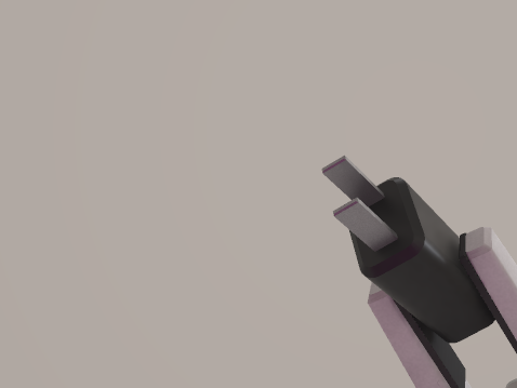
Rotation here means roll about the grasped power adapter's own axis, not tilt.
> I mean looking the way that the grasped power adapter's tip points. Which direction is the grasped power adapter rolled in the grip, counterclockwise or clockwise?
Clockwise

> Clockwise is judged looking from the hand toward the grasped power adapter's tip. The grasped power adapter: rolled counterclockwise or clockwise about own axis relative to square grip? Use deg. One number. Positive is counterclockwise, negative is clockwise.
-6

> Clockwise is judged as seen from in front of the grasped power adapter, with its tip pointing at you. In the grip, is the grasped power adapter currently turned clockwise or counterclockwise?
Counterclockwise

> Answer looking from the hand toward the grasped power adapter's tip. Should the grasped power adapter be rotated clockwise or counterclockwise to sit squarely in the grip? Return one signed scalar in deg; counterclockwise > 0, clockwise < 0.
+6
